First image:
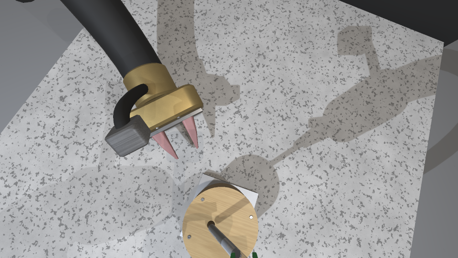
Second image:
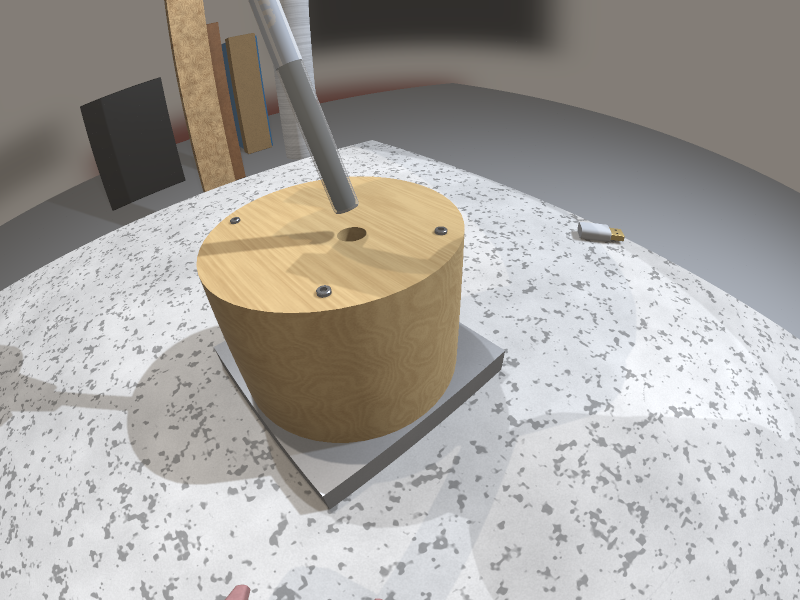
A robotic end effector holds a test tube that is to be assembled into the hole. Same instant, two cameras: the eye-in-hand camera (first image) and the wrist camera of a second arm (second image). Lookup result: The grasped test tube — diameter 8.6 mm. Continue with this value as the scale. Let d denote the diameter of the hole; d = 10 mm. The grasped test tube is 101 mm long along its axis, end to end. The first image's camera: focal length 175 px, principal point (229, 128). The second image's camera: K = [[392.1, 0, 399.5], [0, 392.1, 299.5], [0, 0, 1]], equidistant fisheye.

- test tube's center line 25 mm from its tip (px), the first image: (217, 234)
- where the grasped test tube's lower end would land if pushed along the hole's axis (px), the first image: (211, 225)

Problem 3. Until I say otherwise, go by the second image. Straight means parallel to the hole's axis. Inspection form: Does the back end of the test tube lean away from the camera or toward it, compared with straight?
The back end leans 10.6° away from the camera.

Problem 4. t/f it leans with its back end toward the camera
false
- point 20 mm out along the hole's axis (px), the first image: (210, 230)
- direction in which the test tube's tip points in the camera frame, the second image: [0.32, 0.82, 0.48]

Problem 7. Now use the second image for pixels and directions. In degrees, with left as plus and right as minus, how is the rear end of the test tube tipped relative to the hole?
+14.6°

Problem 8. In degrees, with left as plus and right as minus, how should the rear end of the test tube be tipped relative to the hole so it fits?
-14.6°
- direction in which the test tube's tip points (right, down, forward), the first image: [-0.36, 0.22, 0.90]
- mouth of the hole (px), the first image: (211, 224)
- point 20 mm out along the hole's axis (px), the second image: (344, 178)
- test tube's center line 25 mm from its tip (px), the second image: (318, 137)
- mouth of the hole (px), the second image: (351, 234)
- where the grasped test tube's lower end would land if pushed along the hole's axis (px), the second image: (350, 233)
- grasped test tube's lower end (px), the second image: (347, 208)
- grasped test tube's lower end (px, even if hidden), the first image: (211, 227)
